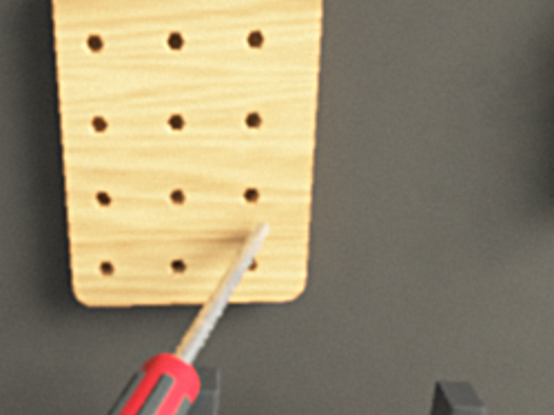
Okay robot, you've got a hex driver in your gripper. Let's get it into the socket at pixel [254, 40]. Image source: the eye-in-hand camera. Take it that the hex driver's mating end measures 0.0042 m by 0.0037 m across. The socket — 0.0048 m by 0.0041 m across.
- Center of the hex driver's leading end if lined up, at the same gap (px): (255, 41)
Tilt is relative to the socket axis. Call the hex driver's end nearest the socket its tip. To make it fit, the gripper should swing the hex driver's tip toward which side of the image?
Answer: Left
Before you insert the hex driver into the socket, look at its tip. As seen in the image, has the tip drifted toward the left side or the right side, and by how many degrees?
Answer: The right side, 20.6 degrees
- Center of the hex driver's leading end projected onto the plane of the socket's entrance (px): (261, 225)
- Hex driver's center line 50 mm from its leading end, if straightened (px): (289, 295)
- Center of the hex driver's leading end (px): (262, 228)
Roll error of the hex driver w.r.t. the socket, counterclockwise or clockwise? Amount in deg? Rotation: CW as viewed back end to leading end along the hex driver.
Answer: Unclear from this view: somewhere between 16.0° clockwise and 15.0° counterclockwise. A closer look or another angle would help.
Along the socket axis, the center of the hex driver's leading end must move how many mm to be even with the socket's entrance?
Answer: Unclear from nearly end-on: probably 0 to 13 mm. A look from the side would help.
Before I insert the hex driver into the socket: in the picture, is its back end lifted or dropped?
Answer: Dropped
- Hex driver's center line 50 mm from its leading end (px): (209, 315)
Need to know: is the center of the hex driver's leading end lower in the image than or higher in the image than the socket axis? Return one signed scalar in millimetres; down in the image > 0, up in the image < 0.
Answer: +47
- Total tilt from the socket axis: 21.9°
